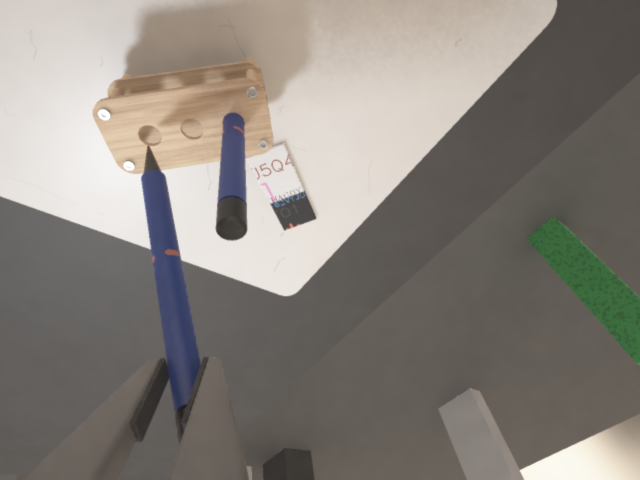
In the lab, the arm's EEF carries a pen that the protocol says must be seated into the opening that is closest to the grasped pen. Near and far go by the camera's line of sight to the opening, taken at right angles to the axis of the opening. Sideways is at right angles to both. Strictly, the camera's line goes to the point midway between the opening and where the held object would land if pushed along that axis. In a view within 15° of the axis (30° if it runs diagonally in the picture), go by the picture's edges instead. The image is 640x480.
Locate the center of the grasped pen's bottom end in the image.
(148, 146)

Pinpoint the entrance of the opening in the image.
(150, 135)

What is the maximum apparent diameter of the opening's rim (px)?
25 px

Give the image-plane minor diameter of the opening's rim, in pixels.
19 px

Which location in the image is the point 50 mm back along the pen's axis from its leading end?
(163, 239)

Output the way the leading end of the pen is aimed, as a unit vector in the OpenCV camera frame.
[-0.33, -0.81, 0.48]

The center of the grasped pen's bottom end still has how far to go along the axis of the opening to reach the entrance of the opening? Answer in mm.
9 mm

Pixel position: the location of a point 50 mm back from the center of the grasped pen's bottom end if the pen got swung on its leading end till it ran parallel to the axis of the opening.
(121, 215)

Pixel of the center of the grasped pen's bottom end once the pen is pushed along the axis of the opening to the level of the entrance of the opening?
(152, 136)

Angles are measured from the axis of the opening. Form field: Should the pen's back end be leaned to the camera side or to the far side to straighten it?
The back end should be leaned 9° to the camera side.

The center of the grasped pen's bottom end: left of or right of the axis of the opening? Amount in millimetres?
right, 1 mm

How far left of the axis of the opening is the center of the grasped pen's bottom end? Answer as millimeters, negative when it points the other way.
-1

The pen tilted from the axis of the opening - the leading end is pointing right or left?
left

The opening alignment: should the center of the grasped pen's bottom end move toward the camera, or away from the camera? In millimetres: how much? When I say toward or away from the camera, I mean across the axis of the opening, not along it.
0 mm

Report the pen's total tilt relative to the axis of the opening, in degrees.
20°
